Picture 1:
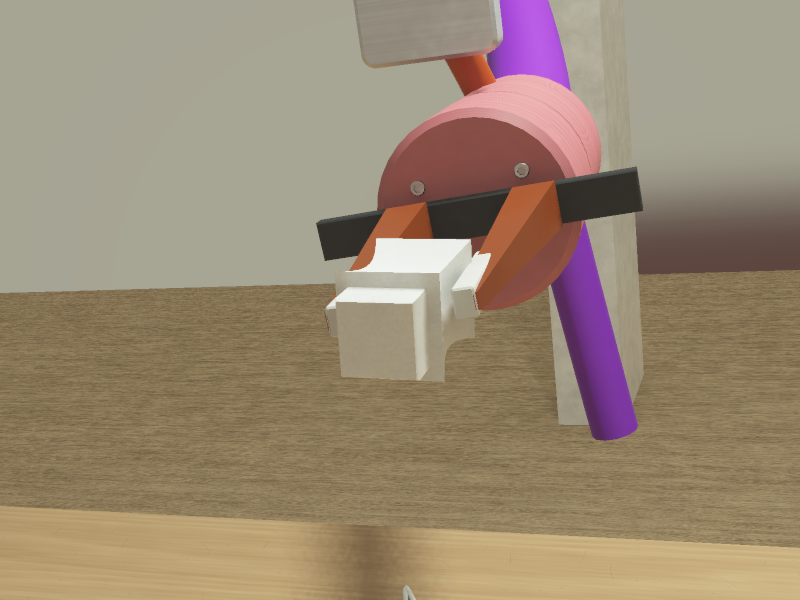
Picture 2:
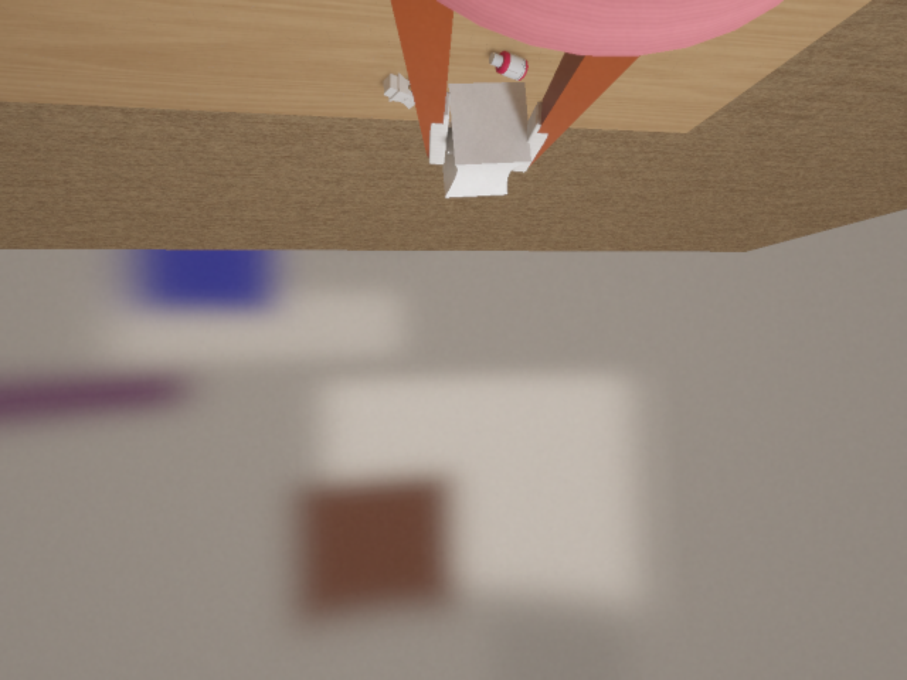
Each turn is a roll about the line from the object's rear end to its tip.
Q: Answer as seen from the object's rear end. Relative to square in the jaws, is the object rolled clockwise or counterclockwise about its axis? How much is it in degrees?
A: counterclockwise, 9°

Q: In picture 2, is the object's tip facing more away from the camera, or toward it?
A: away
